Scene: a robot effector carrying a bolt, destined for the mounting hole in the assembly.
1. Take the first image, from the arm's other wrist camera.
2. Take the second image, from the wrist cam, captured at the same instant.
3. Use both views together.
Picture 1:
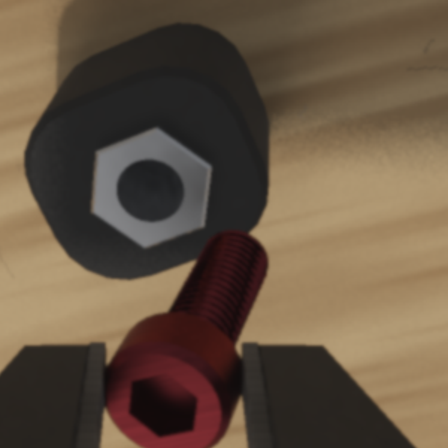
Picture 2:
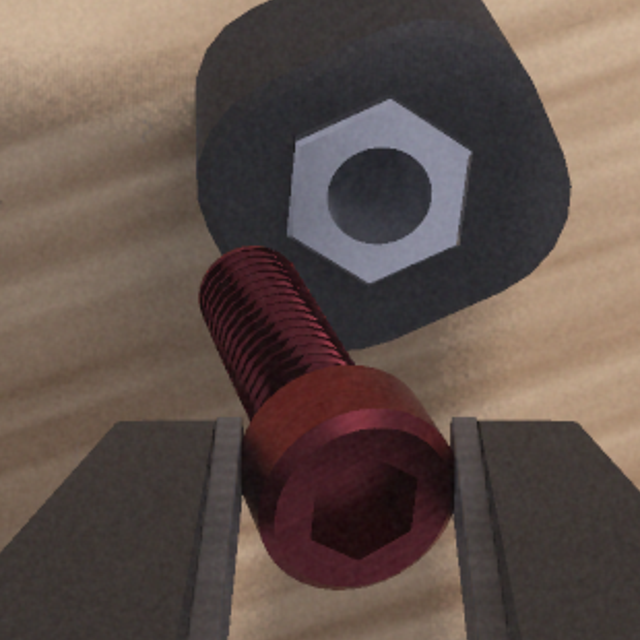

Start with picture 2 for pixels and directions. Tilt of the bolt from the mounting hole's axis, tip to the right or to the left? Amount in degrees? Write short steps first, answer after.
Tip at (247, 291)
20 mm back along its center line: (319, 425)
If it were straight, that would be at (259, 434)
The difference has a component of 60.3 px to the right
At about 15.74 px/mm, that's 60.3 / 15.74 = 3.8 mm
Its back end leans asin(3.8 / 20) = 11° that way, so its tip points to the left
Final answer: 11 deg left
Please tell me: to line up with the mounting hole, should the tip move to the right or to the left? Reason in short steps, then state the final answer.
Tip at (247, 291), mounting hole at (379, 196)
Gap along the axis ≈ 17.8 mm
Pushed straight in, it lands at (240, 197)
Its miss has a component of 137.3 px to the left
Scale that way ≈ 11.63 px/mm
Offset = 137.3 / 11.63 = 11.8 mm
Final answer: Right
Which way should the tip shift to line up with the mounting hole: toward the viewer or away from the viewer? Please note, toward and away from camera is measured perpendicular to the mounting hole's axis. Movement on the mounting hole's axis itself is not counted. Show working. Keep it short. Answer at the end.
Picture 2: tip at (247, 291), mounting hole at (379, 196)
Picture 1: tip at (236, 259), mounting hole at (150, 191)
Let g be the gap along the axis, d the offset away from picture 2's camera, and s the offset to the right in picture 2
s ≈ -11.8 mm
In picture 2 it looks 4.1 mm out along the axis: 0.41 g + 0.91 d + 0.1 s = 4.1
In picture 1 it looks 4.9 mm out along the axis: 0.41 g - 0.83 d + 0.37 s = 4.9
Solving: g = 18.0 mm, d = -2.3 mm
Final answer: Away
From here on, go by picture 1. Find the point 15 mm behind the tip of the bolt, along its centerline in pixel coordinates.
(203, 324)
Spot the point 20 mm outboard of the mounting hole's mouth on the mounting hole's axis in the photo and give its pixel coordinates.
(130, 260)
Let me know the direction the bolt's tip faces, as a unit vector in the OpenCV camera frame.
[0.28, -0.38, 0.88]
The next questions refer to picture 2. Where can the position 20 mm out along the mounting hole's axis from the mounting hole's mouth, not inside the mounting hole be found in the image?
(410, 302)
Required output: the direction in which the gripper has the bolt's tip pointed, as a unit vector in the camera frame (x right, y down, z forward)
[-0.28, -0.36, 0.89]
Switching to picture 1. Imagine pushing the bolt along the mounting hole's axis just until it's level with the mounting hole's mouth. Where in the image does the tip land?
(241, 197)
